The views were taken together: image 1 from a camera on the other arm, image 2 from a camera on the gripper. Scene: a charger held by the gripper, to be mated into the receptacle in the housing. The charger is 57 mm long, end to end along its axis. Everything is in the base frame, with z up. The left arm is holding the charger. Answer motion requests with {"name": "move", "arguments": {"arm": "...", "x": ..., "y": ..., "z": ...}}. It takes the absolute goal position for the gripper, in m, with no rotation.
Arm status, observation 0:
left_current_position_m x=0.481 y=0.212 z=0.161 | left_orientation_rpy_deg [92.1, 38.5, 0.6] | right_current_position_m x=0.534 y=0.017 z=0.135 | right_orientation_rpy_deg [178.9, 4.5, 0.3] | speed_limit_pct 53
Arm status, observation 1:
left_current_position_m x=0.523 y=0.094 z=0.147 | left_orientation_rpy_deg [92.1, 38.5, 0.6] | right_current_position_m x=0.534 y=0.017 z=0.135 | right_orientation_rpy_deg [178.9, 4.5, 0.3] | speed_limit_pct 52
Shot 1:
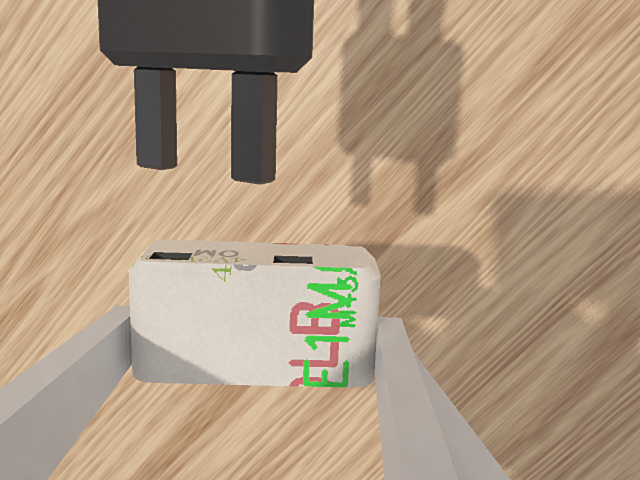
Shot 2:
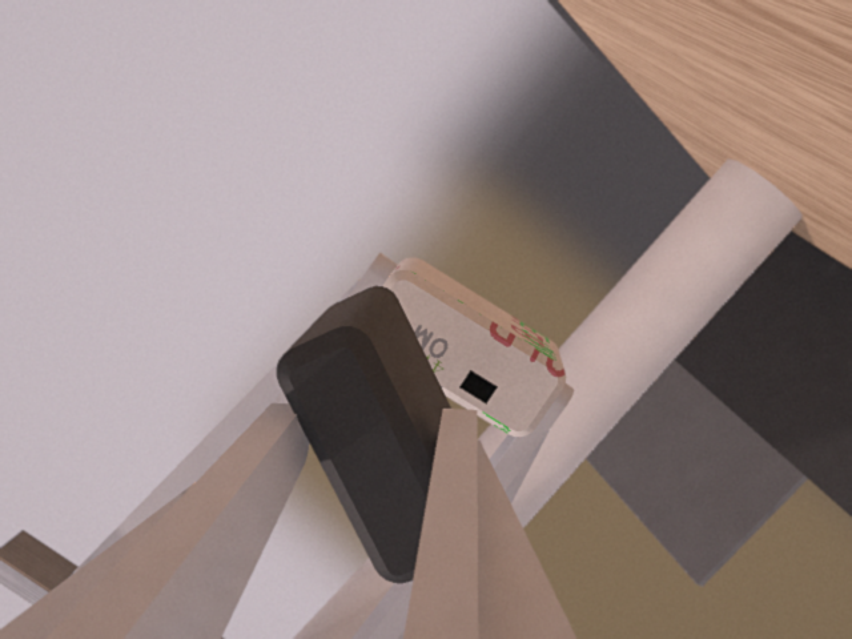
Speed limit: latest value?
52%

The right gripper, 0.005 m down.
{"name": "move", "arguments": {"arm": "right", "x": 0.534, "y": 0.017, "z": 0.130}}
